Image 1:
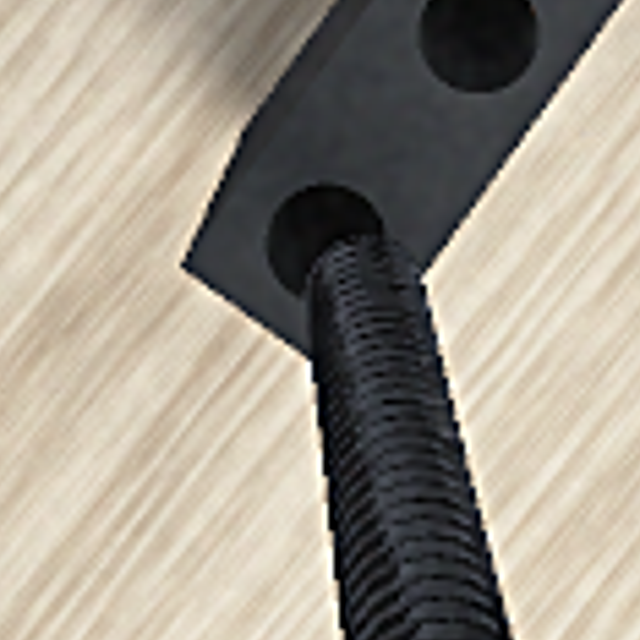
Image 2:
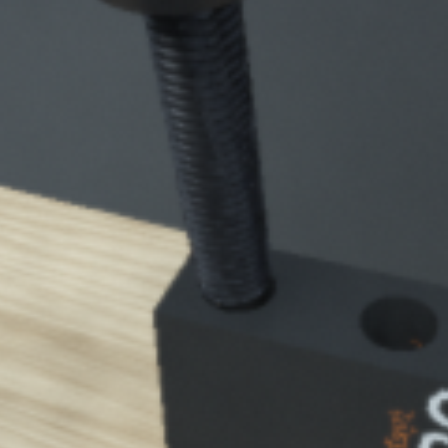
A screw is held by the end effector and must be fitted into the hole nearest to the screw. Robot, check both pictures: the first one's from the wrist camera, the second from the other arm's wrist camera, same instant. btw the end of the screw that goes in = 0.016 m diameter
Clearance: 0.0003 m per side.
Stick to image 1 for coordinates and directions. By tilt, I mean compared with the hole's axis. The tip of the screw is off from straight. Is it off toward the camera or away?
toward

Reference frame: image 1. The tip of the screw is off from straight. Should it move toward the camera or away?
away

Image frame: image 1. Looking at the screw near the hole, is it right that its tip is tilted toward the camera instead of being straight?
Yes

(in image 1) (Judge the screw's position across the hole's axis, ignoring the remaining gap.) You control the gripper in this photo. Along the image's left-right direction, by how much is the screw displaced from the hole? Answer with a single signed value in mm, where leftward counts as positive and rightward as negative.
-6 mm

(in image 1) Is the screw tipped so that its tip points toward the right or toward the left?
Its tip points toward the left.

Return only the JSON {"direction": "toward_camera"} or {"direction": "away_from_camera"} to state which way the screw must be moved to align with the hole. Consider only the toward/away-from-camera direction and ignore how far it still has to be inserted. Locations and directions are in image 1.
{"direction": "toward_camera"}
